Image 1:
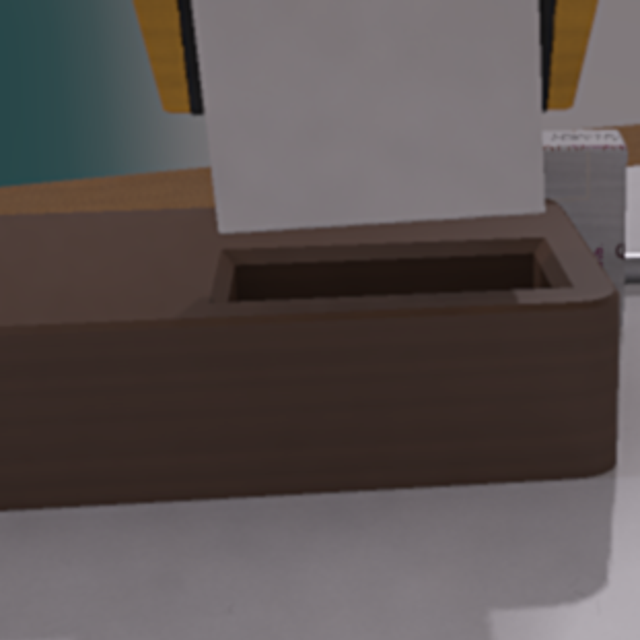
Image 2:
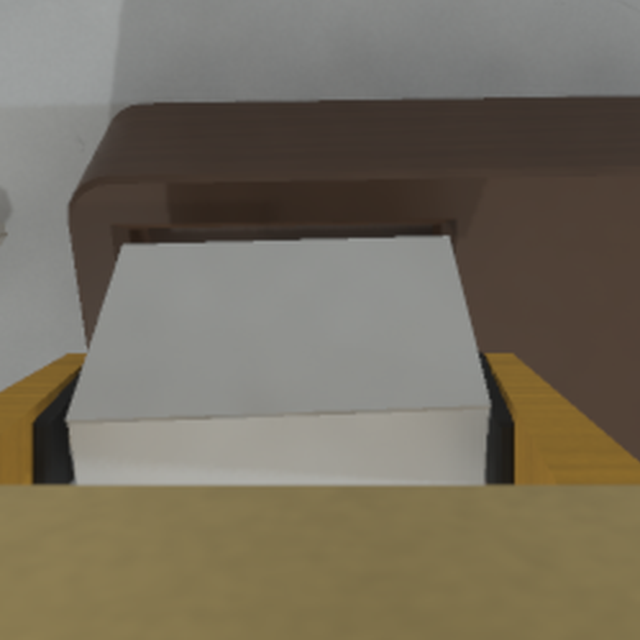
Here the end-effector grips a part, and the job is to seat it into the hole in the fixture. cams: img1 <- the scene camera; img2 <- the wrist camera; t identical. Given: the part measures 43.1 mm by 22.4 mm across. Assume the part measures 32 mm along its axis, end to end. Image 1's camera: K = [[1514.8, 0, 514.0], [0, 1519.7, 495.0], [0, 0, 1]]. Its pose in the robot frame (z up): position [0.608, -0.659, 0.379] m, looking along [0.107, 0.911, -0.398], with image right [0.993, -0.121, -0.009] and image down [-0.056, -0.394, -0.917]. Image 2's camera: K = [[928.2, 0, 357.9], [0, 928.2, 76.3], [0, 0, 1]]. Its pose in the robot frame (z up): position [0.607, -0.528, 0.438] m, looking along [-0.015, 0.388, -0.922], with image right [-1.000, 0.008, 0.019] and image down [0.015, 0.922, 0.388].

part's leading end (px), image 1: (380, 205)
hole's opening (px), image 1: (389, 267)
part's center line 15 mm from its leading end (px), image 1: (372, 95)
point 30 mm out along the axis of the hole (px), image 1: (380, 55)
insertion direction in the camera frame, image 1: [0.01, 0.92, 0.40]
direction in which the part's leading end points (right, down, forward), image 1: [0.04, 0.92, 0.39]
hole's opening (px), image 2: (288, 305)
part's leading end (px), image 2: (289, 308)
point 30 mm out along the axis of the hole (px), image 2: (275, 457)
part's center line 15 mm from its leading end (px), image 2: (287, 385)
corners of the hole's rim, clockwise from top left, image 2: (125, 236), (443, 230), (438, 370), (143, 376)
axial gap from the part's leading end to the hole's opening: 10.8 mm
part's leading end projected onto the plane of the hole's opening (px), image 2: (293, 263)
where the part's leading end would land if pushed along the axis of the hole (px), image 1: (384, 281)
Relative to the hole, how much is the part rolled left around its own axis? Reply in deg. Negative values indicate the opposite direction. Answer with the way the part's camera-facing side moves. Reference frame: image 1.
0.5
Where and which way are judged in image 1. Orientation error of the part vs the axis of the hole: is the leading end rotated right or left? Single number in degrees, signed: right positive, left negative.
1.7
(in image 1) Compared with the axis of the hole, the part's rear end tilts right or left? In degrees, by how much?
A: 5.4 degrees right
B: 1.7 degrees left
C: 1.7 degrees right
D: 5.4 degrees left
B
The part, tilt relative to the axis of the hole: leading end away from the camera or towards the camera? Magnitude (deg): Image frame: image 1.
0.7 degrees towards
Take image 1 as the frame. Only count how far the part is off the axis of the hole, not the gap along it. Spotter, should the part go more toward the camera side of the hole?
No
